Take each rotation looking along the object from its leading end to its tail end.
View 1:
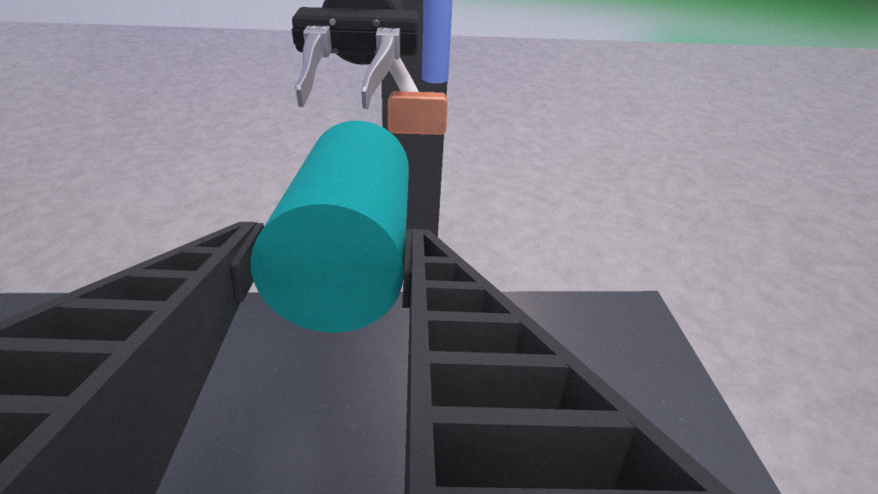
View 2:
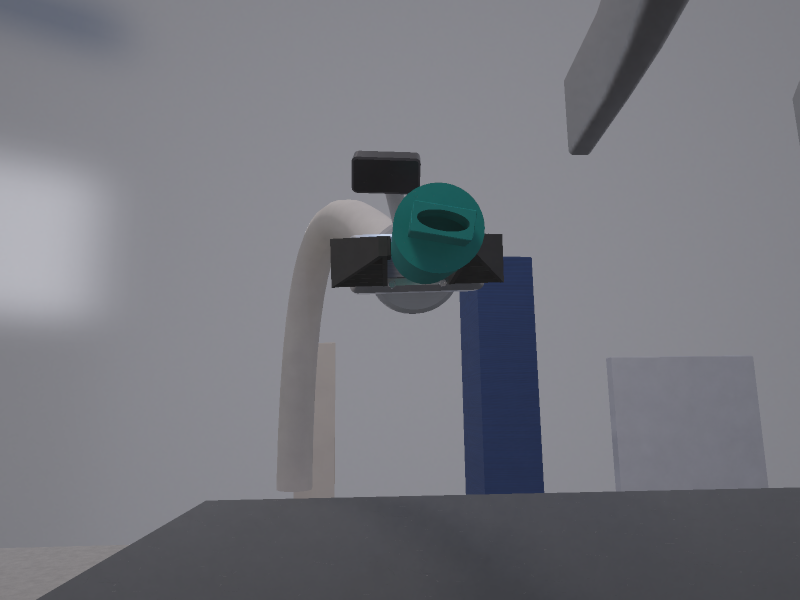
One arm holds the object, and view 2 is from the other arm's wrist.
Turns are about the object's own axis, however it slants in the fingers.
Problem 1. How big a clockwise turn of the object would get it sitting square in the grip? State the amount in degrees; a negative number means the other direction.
-11
